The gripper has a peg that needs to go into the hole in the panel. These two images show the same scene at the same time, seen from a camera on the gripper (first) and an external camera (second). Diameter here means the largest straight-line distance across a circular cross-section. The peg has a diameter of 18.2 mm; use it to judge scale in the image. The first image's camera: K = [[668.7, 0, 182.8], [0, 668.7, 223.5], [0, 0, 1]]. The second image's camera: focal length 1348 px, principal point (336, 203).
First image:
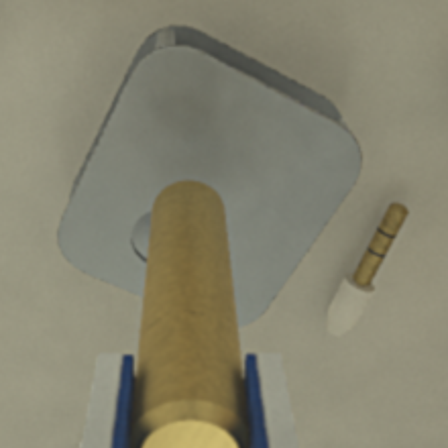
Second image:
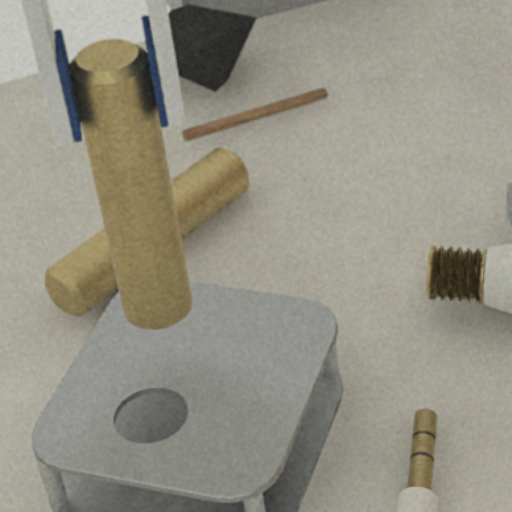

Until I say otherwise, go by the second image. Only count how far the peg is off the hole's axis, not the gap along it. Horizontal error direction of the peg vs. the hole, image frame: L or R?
R
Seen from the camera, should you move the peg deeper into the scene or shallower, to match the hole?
Shallower
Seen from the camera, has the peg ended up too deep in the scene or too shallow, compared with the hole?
Too deep
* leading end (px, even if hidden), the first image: (188, 209)
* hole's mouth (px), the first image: (165, 238)
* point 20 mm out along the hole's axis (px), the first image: (162, 276)
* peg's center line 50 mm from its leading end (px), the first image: (189, 333)
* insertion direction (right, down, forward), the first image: [0.00, -0.47, 0.88]
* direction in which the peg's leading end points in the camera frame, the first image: [0.00, -0.47, 0.88]
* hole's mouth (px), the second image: (150, 415)
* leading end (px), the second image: (159, 311)
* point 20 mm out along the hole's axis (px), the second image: (138, 360)
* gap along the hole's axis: 18.3 mm
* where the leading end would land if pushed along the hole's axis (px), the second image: (169, 360)
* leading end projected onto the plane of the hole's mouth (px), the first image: (188, 179)
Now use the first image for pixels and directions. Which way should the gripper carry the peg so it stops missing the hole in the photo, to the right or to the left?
It should carry it to the left.
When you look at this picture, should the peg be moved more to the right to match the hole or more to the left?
left
